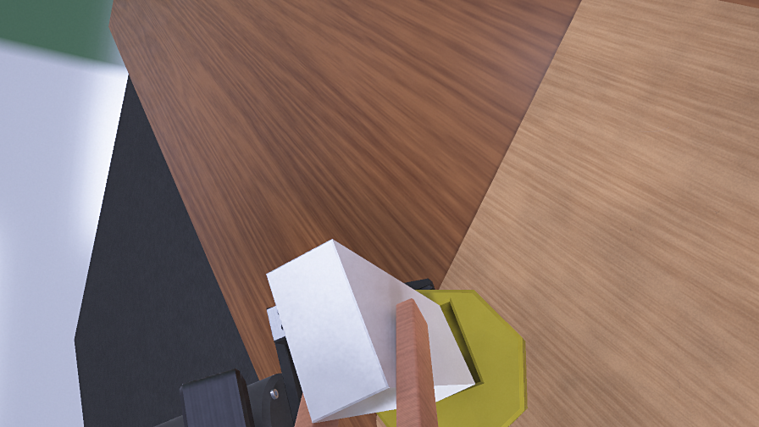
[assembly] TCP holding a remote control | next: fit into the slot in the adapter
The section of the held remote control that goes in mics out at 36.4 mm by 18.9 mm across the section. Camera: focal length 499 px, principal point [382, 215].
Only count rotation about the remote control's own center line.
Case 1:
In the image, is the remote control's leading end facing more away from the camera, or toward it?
Away
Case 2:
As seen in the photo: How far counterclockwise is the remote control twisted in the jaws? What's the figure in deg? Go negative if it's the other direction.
4
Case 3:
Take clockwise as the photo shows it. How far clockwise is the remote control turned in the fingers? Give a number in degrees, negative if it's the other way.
-4
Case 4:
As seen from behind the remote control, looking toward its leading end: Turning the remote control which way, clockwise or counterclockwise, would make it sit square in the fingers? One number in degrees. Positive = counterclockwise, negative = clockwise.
-4
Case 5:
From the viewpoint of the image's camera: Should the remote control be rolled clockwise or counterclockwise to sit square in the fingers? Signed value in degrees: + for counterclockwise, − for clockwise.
-4
